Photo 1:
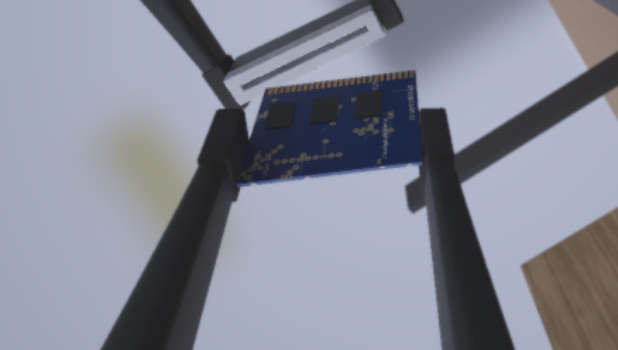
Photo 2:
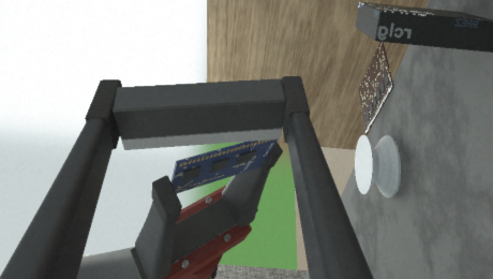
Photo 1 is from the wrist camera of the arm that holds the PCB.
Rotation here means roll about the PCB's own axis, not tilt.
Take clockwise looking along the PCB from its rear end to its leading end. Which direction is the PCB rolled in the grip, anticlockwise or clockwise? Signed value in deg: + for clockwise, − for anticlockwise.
-10
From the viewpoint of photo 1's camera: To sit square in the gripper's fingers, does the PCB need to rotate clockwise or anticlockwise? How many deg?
Clockwise, 10 deg
